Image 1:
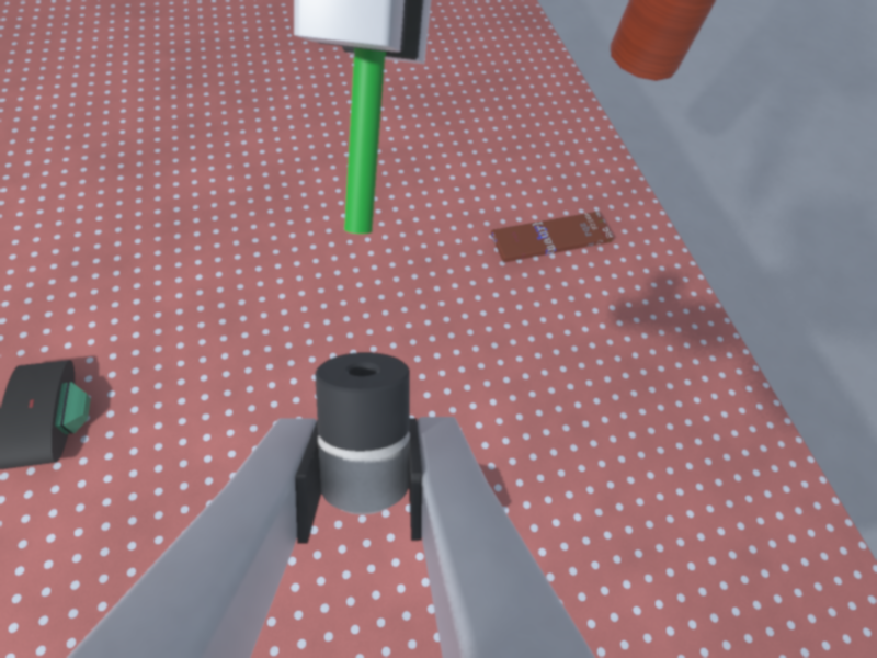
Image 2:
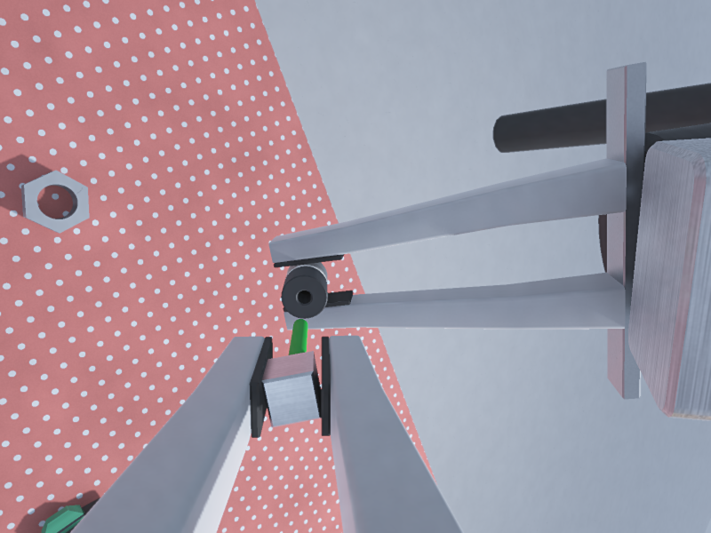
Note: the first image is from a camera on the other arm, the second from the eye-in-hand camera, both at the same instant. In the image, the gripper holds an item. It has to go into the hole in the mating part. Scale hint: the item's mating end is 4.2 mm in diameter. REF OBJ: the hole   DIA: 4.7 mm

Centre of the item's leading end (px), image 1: (358, 230)
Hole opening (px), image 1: (362, 369)
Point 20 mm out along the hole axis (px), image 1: (360, 248)
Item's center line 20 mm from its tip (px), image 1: (367, 87)
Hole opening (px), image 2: (304, 297)
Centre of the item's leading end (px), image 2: (300, 325)
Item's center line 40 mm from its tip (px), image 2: (293, 387)
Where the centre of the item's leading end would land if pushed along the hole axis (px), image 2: (304, 298)
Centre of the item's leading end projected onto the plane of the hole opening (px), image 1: (361, 369)
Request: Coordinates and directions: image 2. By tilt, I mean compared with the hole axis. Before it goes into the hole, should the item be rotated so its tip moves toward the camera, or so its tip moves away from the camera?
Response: It should be rotated so its tip moves toward the camera.
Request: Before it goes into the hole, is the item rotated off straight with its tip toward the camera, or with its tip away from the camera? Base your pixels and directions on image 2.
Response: It's rotated with its tip away from the camera.
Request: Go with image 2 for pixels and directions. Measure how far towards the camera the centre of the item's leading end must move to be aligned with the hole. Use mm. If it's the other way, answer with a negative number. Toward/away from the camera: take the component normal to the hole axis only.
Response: 0
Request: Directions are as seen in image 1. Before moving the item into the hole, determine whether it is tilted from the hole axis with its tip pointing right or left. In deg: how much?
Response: Left, 5°
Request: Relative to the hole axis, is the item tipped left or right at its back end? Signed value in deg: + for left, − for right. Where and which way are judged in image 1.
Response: -5
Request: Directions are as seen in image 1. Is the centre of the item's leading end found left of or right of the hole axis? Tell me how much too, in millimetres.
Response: 0 mm
